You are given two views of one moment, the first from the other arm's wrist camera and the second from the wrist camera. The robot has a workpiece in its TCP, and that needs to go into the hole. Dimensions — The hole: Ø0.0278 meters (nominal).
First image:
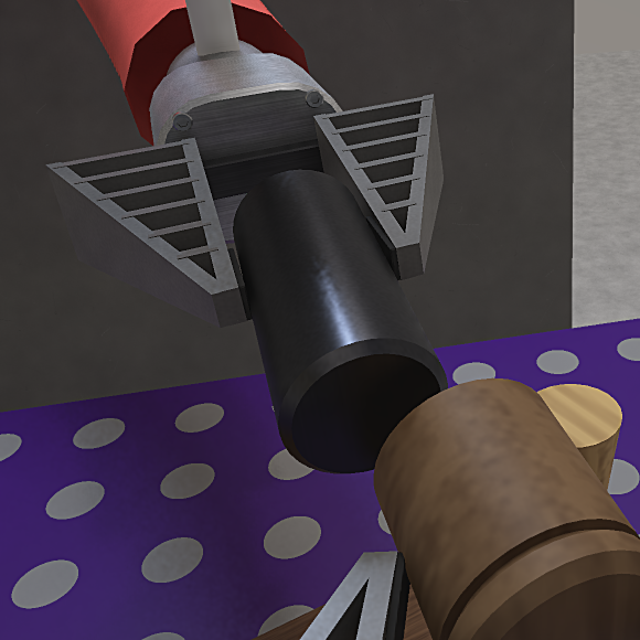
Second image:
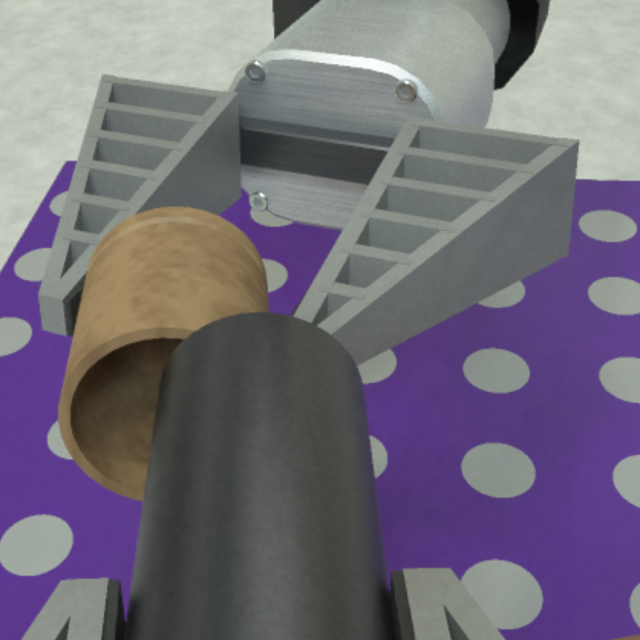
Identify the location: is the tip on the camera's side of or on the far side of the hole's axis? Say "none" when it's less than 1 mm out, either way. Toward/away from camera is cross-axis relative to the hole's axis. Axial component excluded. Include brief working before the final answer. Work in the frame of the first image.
The first image: tip at (369, 415), hole at (466, 455)
The second image: tip at (261, 390), hole at (167, 419)
Let g be the gap along the axis, d the offset away from the first image's camera, and s the offset to the right in the first image
s ≈ -11.0 mm
In the first image it looks 13.0 mm out along the axis: 0.76 g - 0.65 d - 0.03 s = 13.0
In the second image it looks -4.4 mm out along the axis: 0.62 g + 0.78 d - 0.09 s = -4.4
Solving: g = 6.4 mm, d = -12.0 mm
Final answer: camera's side
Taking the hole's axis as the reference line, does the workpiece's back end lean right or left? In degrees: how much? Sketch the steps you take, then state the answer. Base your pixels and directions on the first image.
Tip at (369, 415)
50 mm back along its center line: (310, 258)
If it were straight, that would be at (302, 260)
The difference has a component of 7.9 px right
At about 5.0 px/mm, that's 7.9 / 5.0 = 1.6 mm
Its back end leans asin(1.6 / 50) = 2° that way, so its tip points left
Final answer: 2 deg right
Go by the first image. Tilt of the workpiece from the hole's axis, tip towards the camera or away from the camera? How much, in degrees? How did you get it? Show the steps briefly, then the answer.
Tip at (369, 415)
50 mm back along its center line: (310, 258)
If it were straight, that would be at (302, 260)
The difference has a component of 2.2 px away from the camera
At about 4.11 px/mm, that's 2.2 / 4.11 = 0.5 mm
Its back end leans asin(0.5 / 50) = 1° that way, so its tip points towards the camera
Final answer: 1 deg towards
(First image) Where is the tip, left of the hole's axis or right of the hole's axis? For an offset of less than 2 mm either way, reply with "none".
left
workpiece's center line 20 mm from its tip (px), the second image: (260, 495)
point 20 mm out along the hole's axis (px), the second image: (159, 520)
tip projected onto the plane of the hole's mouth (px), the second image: (259, 363)
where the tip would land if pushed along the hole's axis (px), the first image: (380, 441)
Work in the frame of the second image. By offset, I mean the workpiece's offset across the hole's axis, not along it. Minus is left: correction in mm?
-13.0 mm
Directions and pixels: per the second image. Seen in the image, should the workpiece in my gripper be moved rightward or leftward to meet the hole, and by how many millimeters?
Leftward, 13.0 mm
